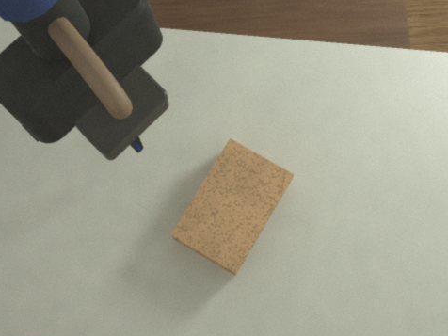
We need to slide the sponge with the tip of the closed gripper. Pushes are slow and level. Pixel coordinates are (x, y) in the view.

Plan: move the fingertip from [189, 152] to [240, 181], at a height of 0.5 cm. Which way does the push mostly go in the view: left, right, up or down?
right

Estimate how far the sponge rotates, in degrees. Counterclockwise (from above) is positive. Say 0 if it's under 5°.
-20
